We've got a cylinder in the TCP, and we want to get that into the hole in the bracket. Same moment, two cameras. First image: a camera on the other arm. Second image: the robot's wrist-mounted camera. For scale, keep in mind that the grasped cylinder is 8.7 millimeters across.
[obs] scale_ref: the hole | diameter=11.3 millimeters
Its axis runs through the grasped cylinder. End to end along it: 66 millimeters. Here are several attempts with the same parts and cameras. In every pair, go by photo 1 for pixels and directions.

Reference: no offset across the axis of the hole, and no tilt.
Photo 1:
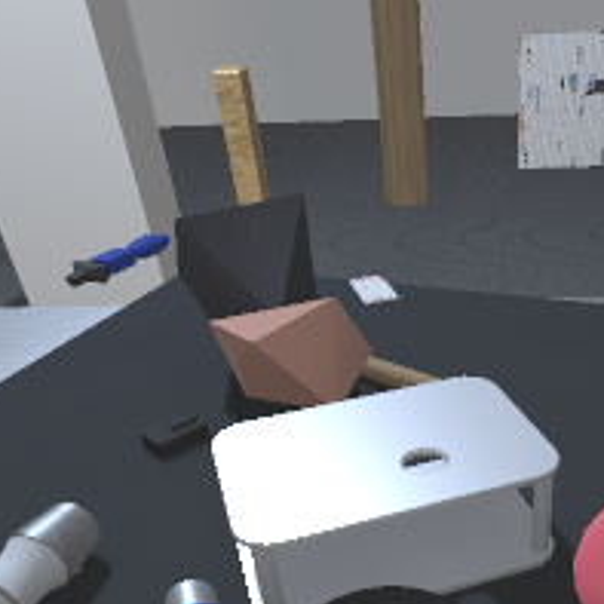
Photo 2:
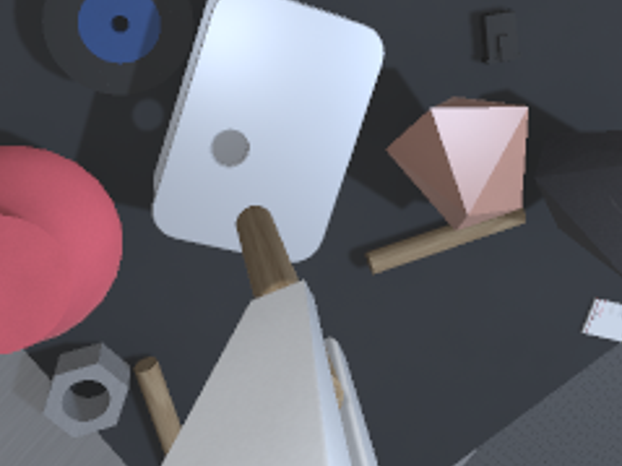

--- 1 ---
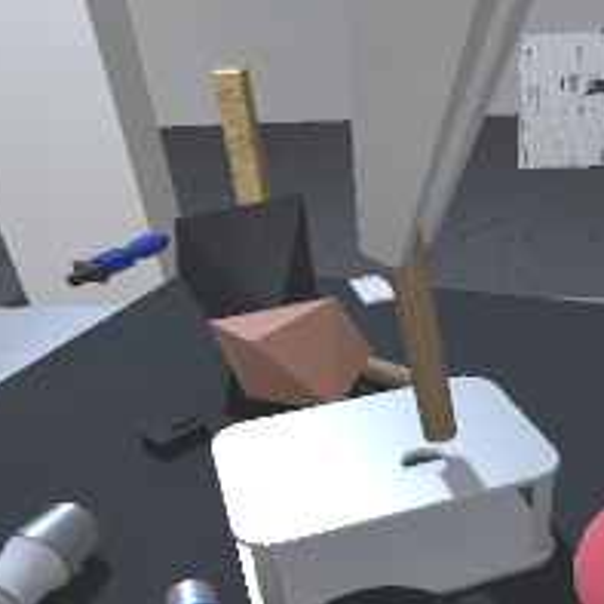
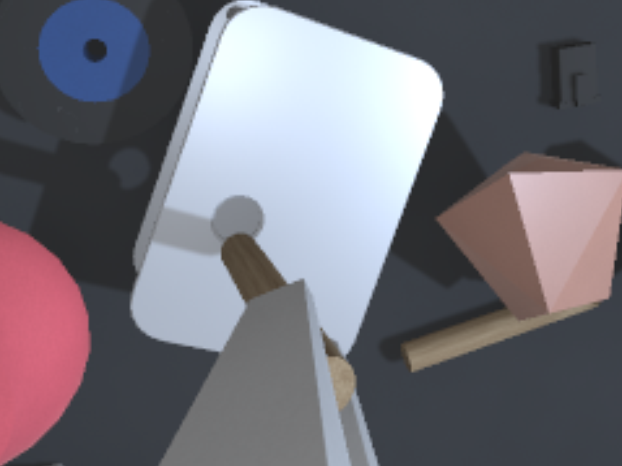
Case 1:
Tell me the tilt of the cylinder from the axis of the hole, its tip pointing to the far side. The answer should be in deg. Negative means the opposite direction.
0
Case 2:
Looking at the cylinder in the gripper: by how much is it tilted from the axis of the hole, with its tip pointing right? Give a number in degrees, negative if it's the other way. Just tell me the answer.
7
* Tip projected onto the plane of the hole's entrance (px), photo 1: [441, 454]

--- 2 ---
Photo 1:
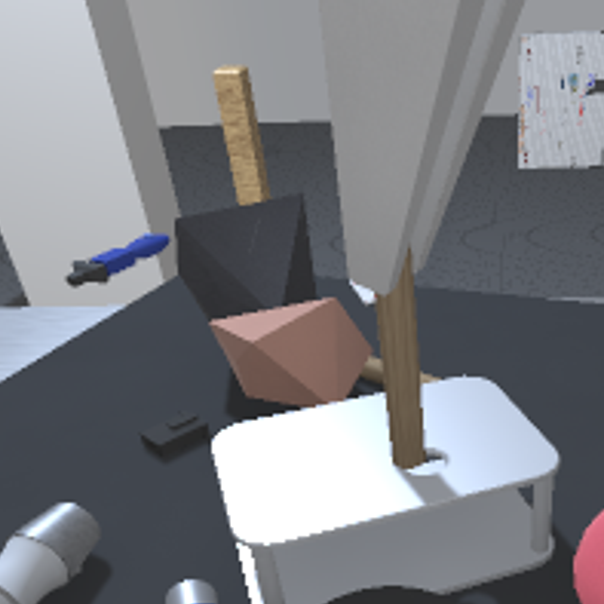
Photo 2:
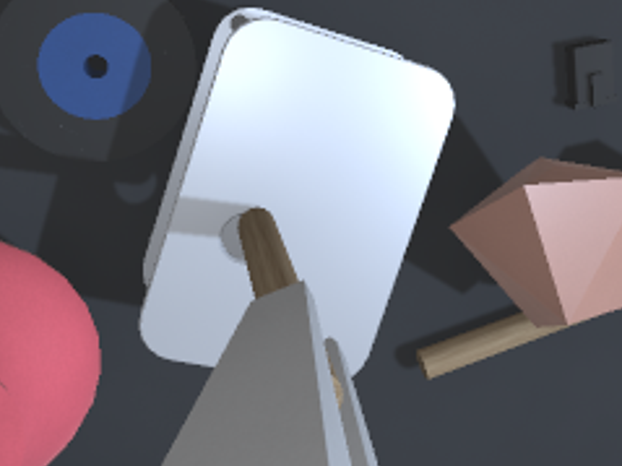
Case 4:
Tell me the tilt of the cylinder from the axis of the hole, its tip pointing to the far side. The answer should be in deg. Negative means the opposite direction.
1
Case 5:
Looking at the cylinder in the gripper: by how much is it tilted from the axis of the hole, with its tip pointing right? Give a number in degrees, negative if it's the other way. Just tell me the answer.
0
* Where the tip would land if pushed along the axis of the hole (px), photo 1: [409, 462]

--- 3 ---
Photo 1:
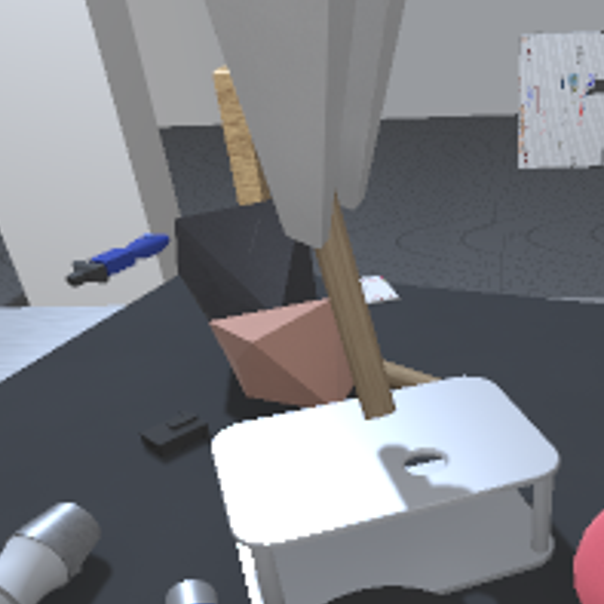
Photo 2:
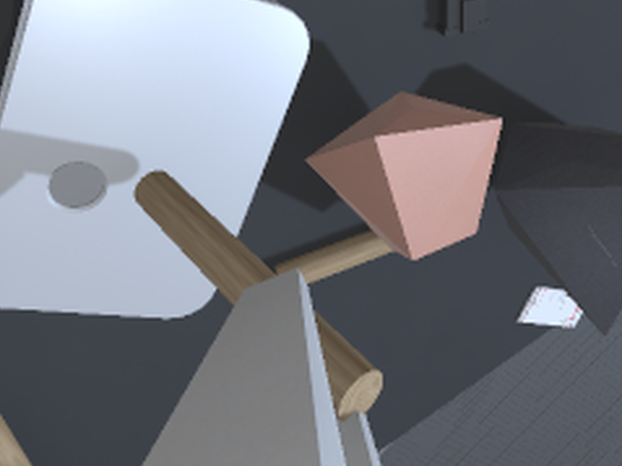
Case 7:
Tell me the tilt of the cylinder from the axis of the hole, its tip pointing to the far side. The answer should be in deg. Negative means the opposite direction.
-17
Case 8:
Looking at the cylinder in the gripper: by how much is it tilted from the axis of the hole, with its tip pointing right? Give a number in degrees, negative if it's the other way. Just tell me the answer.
10
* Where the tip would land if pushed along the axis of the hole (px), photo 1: [383, 441]
